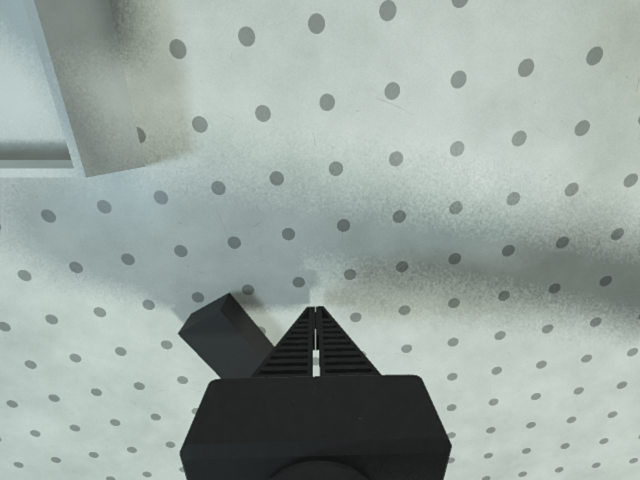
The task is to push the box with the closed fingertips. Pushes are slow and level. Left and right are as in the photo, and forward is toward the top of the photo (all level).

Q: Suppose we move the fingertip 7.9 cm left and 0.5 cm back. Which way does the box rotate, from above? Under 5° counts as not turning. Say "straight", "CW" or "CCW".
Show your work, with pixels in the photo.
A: The push goes from (315, 313) to (194, 321).
In the photo, it goes mostly left.
The center of mass is at (237, 349). Projected to the push's height, it's at (235, 354).
The push's line passes above the center of mass.
Pushing left, above the center of mass, turns it counterclockwise.
Answer: CCW
